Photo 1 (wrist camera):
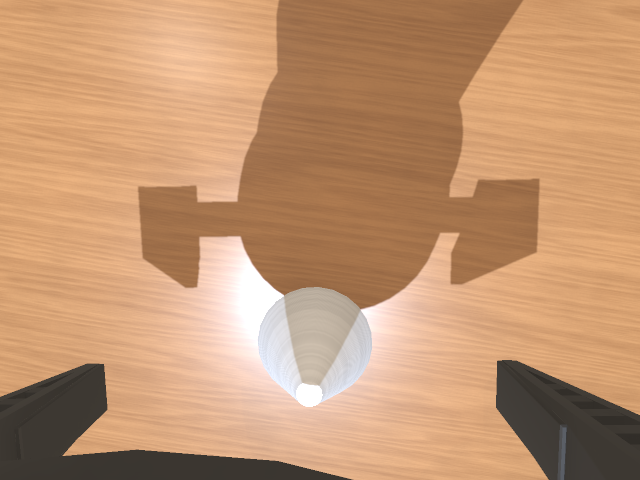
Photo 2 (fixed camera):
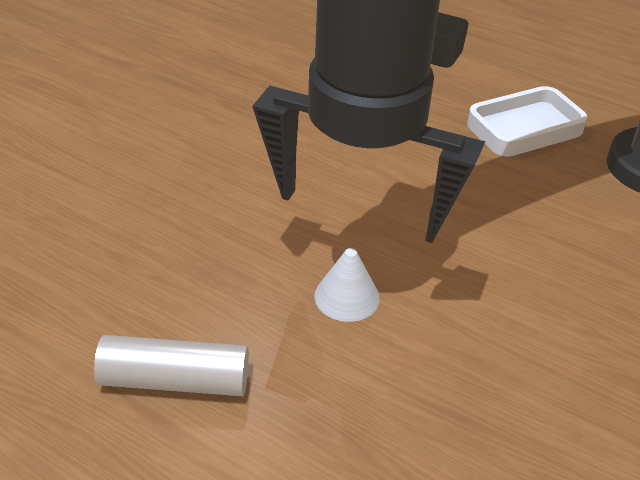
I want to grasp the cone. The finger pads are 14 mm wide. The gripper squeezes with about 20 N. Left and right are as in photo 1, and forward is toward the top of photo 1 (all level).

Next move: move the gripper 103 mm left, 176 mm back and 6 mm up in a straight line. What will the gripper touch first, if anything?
Nothing
